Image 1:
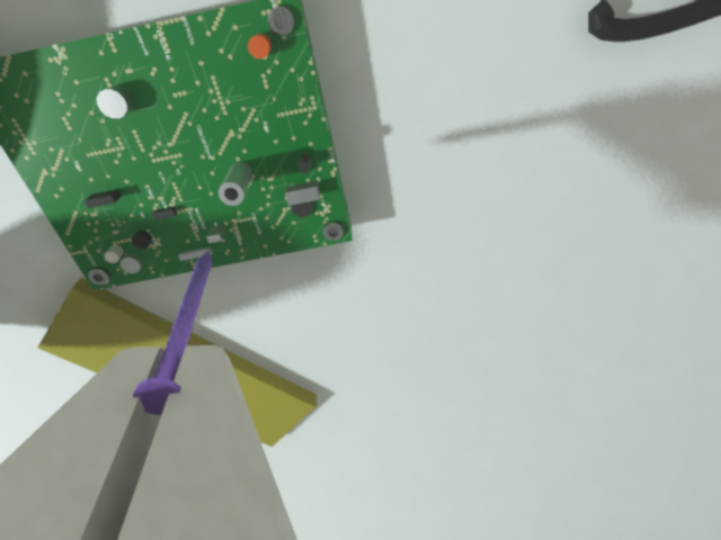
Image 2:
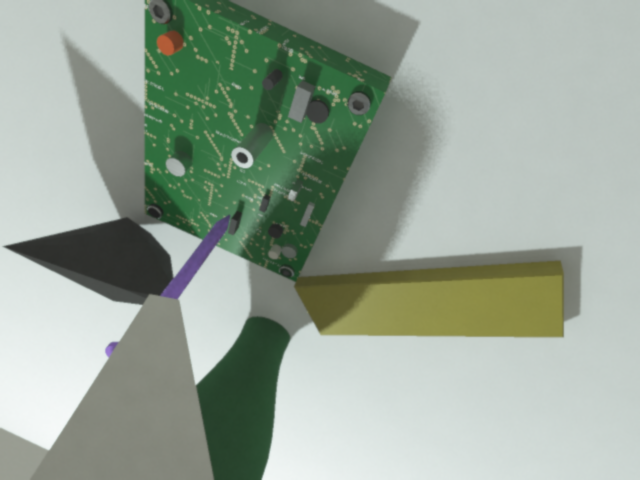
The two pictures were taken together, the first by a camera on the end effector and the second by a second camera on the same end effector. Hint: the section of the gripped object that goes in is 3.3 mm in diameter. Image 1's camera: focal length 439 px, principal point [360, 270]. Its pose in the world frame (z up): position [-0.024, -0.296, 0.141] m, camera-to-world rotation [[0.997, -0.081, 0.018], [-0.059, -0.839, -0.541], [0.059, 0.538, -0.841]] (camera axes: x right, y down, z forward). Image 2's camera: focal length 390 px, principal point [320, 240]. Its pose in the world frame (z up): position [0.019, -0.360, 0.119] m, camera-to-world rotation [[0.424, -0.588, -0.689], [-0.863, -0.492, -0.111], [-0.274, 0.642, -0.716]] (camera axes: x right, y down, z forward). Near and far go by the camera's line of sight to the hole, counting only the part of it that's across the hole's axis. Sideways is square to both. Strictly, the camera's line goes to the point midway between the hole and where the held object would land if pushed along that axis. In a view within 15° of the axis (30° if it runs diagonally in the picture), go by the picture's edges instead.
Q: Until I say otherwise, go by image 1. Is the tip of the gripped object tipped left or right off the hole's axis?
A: left
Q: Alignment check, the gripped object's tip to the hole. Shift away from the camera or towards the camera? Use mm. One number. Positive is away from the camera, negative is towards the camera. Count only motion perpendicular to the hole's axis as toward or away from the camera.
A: -7.0
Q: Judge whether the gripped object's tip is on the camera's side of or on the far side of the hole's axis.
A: far side
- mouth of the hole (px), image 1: [231, 194]
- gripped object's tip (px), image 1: [208, 251]
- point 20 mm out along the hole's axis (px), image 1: [214, 228]
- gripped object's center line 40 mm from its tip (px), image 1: [166, 375]
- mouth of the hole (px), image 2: [242, 157]
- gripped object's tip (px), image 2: [229, 215]
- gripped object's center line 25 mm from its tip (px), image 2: [181, 280]
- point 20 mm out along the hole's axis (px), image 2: [209, 196]
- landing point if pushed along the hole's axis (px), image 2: [258, 176]
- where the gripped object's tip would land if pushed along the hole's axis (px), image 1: [224, 216]
